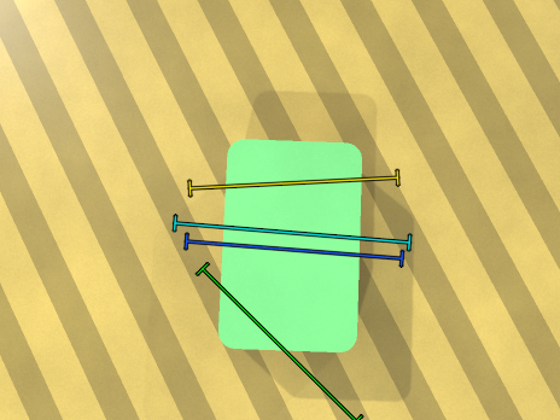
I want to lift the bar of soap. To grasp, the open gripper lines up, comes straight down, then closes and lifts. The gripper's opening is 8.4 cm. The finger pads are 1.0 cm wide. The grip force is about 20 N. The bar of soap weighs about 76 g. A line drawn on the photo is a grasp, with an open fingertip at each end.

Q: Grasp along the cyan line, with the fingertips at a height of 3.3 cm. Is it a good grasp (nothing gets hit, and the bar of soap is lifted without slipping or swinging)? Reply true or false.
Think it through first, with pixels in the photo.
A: Open fingertips: (175, 223) and (409, 242)
Way in: clear.
Between the pads: nothing. They close 1.0 cm short of it.
Answer: false
